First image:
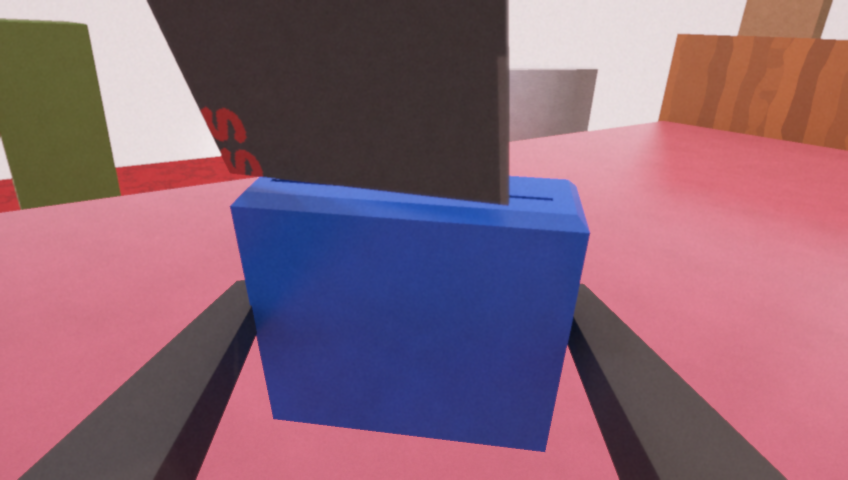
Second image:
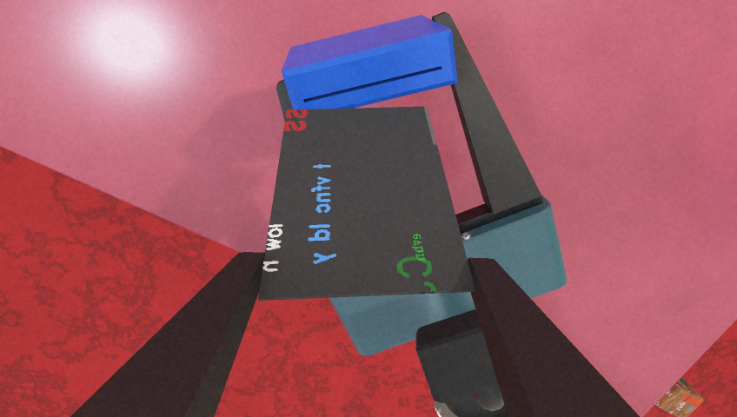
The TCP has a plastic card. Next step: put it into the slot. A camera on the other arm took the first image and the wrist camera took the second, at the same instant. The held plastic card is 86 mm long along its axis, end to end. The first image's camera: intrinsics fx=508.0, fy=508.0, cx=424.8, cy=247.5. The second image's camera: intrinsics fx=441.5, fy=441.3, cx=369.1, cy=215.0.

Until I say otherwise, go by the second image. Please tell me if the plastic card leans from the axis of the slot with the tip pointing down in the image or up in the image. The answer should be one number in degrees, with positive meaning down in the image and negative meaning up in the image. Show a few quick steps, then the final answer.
Tip at (357, 108)
50 mm back along its center line: (362, 197)
If it were straight, that would be at (369, 157)
The difference has a component of 42.4 px down in the image
At about 3.08 px/mm, that's 42.4 / 3.08 = 13.8 mm
Its tail end leans asin(13.8 / 50) = 16° that way, so its tip points up in the image
Final answer: -16

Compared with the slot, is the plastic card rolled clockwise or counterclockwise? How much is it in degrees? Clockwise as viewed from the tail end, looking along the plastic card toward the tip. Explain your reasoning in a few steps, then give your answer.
Across its tip, its midline runs from (290, 110) to (423, 107)
Matched to the slot, that would run from (293, 121) to (423, 95)
So it's rolled about 11° clockwise
Final answer: Clockwise, 11°

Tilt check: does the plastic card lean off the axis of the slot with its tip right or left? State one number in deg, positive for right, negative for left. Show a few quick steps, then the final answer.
Tip at (357, 108)
50 mm back along its center line: (362, 197)
If it were straight, that would be at (369, 157)
The difference has a component of 6.7 px left
At about 3.36 px/mm, that's 6.7 / 3.36 = 2.0 mm
Its tail end leans asin(2.0 / 50) = 2° that way, so its tip points right
Final answer: 2

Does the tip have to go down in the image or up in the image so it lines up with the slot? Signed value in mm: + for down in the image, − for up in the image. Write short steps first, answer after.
Tip at (357, 108), slot at (372, 84)
Gap along the axis ≈ 2.9 mm
Pushed straight in, it lands at (356, 106)
Its miss has a component of 22.0 px down in the image
Scale that way ≈ 2.59 px/mm
Offset = 22.0 / 2.59 = 8.5 mm
Final answer: -8.5

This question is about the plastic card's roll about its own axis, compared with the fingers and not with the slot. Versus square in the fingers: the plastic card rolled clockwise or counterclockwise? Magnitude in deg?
Counterclockwise, 1°
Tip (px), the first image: (357, 187)
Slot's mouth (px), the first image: (407, 189)
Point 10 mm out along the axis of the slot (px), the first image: (407, 138)
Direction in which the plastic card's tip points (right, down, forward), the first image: [0.12, 0.70, 0.70]
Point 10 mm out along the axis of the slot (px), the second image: (375, 90)
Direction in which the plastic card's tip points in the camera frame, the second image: [-0.05, -0.71, 0.70]
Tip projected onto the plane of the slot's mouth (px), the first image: (358, 202)
